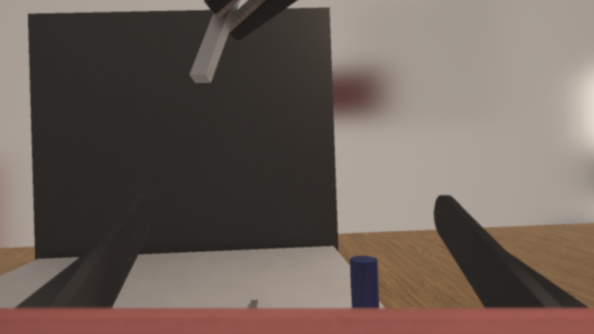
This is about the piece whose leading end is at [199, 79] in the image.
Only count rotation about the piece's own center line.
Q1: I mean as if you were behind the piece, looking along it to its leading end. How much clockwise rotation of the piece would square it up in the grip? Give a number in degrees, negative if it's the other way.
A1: 10
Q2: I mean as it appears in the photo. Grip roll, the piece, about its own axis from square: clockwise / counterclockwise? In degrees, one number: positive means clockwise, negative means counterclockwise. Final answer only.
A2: 10
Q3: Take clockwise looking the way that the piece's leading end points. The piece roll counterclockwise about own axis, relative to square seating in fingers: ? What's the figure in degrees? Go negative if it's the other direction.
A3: 10
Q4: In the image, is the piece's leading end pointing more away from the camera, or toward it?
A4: Toward
